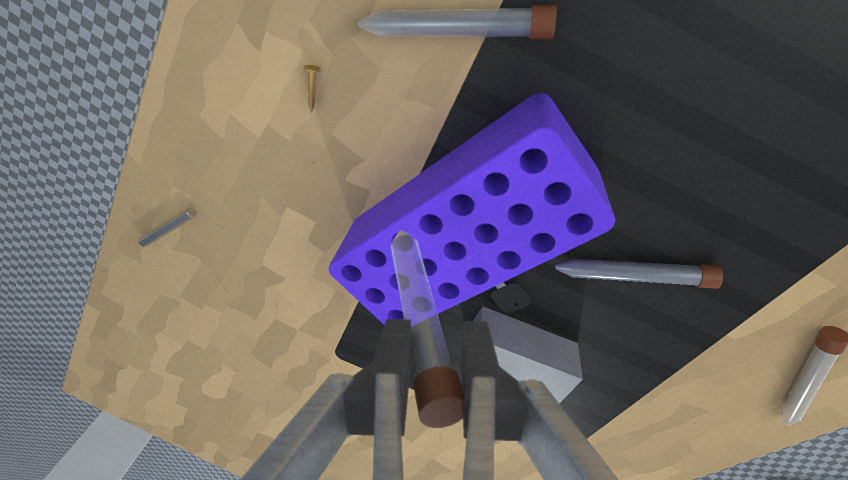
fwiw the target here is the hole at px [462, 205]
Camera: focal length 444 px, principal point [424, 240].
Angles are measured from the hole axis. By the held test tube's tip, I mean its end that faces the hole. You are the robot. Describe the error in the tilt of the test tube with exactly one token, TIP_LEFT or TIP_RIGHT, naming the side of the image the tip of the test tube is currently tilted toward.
TIP_LEFT
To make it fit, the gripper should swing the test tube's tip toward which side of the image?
Right
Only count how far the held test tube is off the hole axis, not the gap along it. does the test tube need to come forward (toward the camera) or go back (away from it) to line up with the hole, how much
forward, 8 mm
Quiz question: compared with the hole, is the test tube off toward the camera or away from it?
Away from it
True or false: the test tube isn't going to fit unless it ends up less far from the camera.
True
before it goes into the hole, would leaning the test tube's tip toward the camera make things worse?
no
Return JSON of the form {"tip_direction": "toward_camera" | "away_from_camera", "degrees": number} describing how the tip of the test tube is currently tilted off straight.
{"tip_direction": "away_from_camera", "degrees": 5}
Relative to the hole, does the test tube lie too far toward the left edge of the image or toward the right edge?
It lies too far toward the left edge.
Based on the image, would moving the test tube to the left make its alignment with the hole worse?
Yes
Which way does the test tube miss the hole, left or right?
left
